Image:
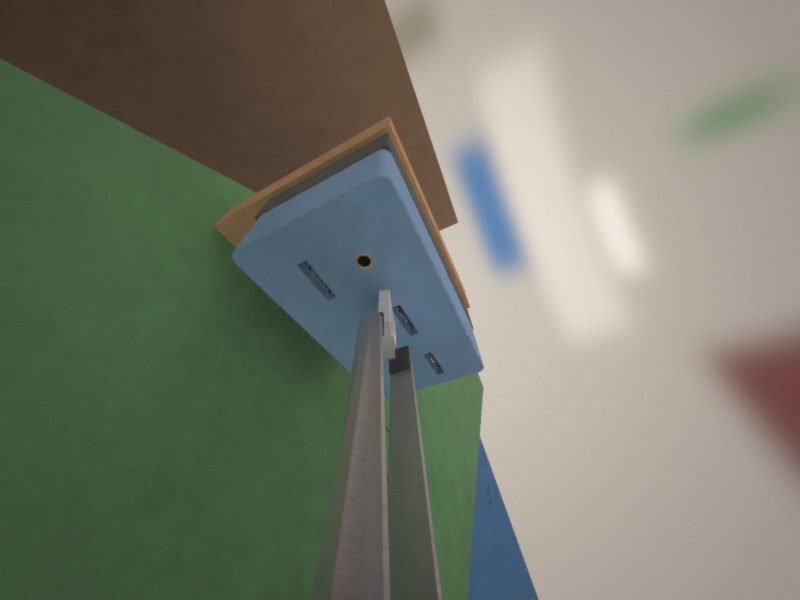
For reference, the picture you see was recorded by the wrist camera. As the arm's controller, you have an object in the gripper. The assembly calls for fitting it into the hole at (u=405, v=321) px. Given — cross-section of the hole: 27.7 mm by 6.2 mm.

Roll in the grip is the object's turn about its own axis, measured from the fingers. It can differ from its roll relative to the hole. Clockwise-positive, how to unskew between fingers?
-20°

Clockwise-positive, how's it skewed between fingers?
+20°

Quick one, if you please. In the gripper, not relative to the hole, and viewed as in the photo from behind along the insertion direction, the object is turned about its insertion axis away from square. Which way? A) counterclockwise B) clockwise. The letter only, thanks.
B

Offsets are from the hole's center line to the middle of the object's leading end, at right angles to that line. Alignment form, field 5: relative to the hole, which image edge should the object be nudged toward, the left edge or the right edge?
Right edge

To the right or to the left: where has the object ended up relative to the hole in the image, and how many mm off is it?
To the left, 10.3 mm

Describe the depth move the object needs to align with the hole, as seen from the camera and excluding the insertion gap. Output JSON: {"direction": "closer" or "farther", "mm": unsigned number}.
{"direction": "farther", "mm": 12.3}

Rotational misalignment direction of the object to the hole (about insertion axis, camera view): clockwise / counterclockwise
clockwise
